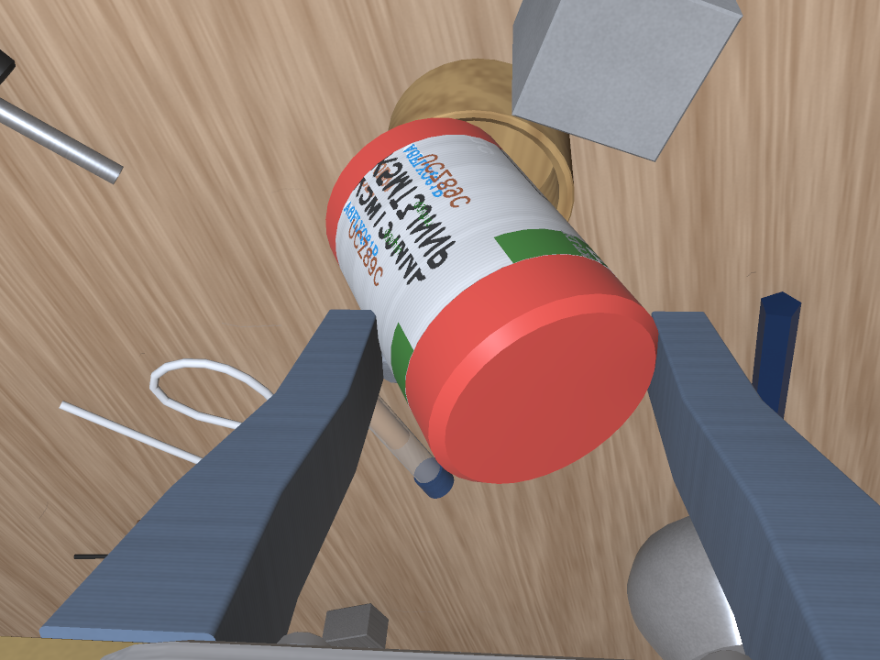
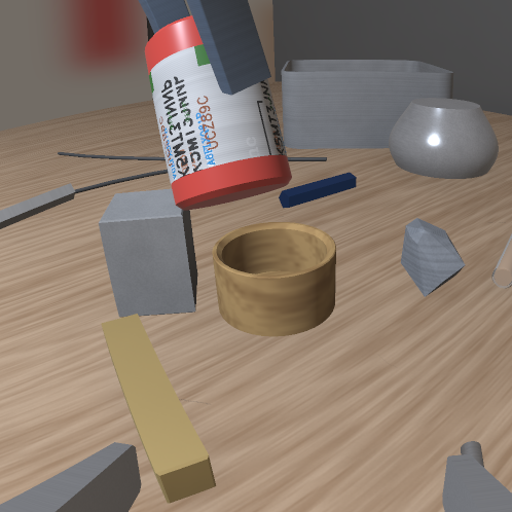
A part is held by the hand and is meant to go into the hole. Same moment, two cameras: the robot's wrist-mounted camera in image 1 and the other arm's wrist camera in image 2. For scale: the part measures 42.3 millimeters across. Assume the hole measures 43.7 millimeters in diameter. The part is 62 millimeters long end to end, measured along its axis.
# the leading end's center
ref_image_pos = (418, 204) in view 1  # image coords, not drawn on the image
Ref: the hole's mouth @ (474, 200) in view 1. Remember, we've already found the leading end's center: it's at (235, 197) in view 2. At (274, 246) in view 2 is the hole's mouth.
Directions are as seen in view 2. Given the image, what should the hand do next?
Swing the part's tail end 10 degrees to the right and 24 degrees nearer to the camera, pivoting on its leading end. Move the part 14 mm to the right and 17 mm further from the camera. Then push it straight in.
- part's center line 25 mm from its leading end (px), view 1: (463, 271)
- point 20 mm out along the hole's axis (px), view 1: (470, 249)
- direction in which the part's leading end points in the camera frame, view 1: [-0.37, -0.63, 0.68]
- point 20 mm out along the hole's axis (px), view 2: (271, 200)
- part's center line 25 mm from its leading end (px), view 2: (219, 129)
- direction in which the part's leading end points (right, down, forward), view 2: [0.24, 0.97, -0.02]
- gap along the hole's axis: 29 mm
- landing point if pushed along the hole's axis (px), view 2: (241, 268)
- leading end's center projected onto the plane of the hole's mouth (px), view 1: (428, 134)
